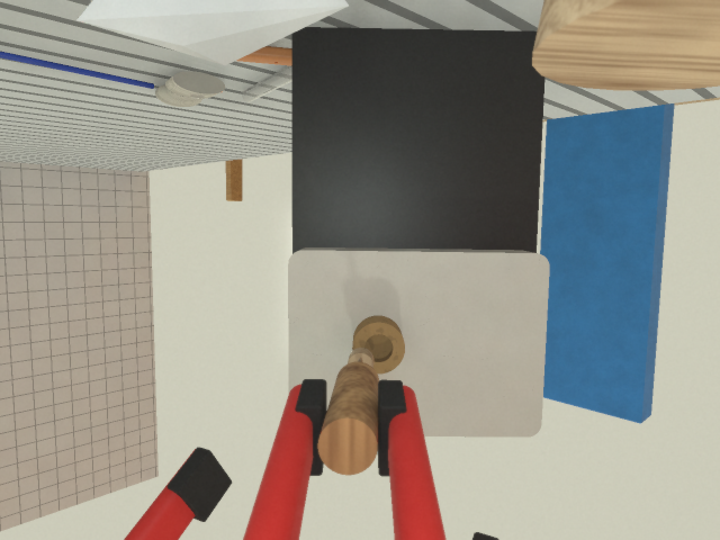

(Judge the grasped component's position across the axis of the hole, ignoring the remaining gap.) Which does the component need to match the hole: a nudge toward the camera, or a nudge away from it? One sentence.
It needs a nudge toward the camera.

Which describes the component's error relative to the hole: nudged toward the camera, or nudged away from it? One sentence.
It's nudged away from the camera.

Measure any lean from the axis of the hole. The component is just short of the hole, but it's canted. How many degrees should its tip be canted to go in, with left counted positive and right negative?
+2°

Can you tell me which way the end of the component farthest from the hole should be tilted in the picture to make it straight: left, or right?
Right

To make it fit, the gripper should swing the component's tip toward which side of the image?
Left

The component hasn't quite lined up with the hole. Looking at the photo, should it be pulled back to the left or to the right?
It should be pulled back to the right.

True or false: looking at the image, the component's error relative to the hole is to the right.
False

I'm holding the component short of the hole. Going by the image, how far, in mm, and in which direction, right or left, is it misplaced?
6.7 mm, left
